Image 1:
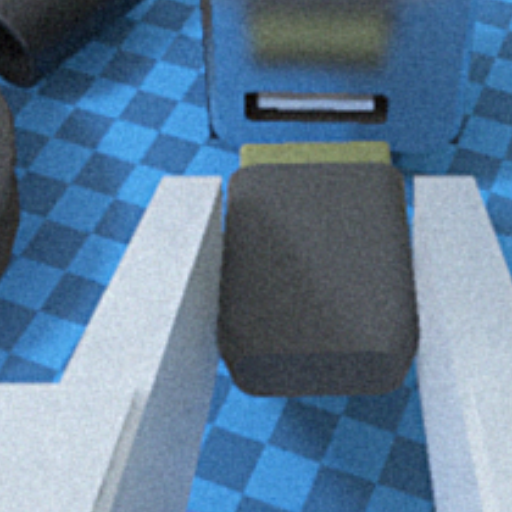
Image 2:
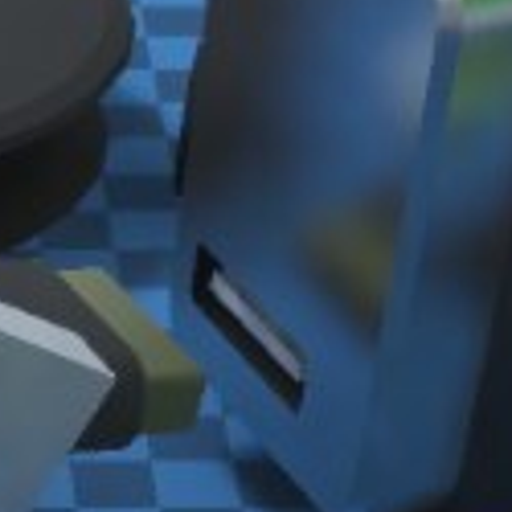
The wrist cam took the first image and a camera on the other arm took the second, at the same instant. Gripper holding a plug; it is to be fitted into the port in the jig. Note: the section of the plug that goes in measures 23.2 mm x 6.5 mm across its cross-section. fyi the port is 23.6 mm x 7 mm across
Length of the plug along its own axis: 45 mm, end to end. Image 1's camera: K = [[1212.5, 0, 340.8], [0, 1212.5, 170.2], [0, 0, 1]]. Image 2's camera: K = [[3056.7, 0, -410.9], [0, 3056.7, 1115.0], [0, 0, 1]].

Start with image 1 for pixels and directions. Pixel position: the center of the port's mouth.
[316, 107]

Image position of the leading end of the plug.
[315, 158]

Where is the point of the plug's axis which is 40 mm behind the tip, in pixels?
[318, 344]

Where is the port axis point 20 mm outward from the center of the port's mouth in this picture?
[314, 200]

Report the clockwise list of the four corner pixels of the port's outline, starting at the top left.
[243, 90], [389, 94], [387, 124], [244, 121]

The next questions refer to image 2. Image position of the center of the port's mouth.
[247, 327]

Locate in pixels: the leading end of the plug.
[144, 348]

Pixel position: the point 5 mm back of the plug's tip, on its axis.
[100, 351]

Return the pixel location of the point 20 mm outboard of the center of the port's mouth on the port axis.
[64, 366]

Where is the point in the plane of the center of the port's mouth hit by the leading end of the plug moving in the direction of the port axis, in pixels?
[247, 326]

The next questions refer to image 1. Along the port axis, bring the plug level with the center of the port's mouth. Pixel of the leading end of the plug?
[316, 107]

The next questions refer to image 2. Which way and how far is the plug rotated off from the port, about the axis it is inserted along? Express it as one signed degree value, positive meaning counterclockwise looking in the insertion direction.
+1.7°

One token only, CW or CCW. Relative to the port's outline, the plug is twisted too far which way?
CCW

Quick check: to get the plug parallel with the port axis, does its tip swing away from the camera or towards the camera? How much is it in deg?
towards, 6.7 deg

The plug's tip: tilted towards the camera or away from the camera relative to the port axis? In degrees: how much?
away, 6.7 deg
